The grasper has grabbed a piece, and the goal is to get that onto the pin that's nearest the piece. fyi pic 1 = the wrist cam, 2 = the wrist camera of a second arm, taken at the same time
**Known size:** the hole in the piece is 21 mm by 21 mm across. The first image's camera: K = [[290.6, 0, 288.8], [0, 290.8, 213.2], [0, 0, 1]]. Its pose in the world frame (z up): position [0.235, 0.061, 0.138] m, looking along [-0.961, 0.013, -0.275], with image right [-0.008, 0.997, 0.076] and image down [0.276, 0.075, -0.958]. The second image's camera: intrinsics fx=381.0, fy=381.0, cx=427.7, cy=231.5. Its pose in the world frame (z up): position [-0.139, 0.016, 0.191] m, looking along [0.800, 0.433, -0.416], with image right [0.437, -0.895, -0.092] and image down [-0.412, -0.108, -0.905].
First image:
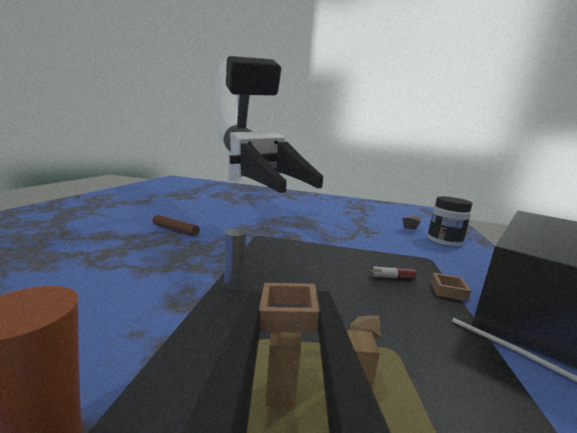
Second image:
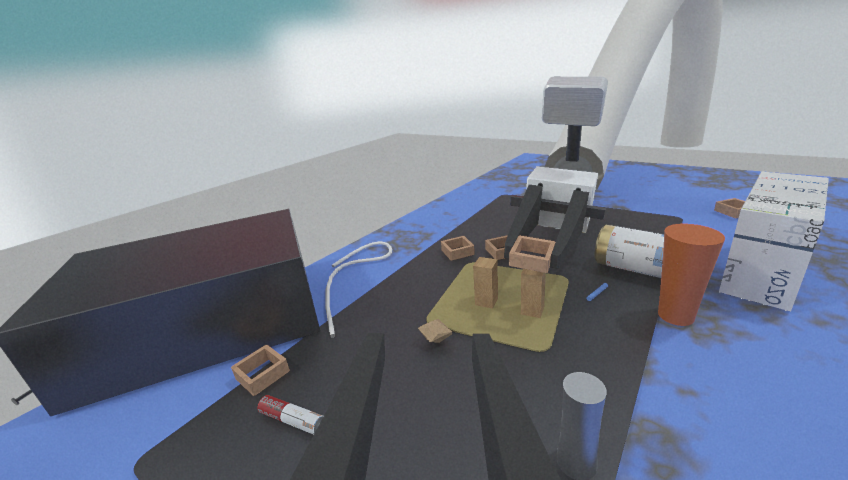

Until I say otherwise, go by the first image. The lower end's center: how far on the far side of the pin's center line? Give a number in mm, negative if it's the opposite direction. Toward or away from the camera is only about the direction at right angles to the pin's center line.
3

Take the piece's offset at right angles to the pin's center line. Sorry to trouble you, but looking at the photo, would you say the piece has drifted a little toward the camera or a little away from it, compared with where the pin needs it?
away

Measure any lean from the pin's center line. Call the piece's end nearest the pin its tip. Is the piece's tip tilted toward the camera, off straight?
Yes.

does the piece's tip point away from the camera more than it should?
no
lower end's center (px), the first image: (289, 315)
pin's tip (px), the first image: (285, 335)
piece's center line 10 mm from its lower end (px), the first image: (289, 297)
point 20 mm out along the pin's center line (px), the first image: (288, 300)
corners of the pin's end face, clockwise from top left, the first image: (271, 324), (300, 326), (301, 347), (269, 345)
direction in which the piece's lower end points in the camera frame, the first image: [-0.02, 0.97, 0.22]
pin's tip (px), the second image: (533, 269)
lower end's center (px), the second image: (531, 259)
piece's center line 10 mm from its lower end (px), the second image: (532, 248)
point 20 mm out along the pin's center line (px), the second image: (534, 246)
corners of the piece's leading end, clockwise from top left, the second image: (518, 247), (554, 253), (547, 273), (508, 265)
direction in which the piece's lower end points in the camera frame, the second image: [0.06, 0.87, 0.48]
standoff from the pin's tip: 10 mm
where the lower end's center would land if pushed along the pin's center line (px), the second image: (531, 271)
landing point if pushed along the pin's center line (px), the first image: (287, 332)

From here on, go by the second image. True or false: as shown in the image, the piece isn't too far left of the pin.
False

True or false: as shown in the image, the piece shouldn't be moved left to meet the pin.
True
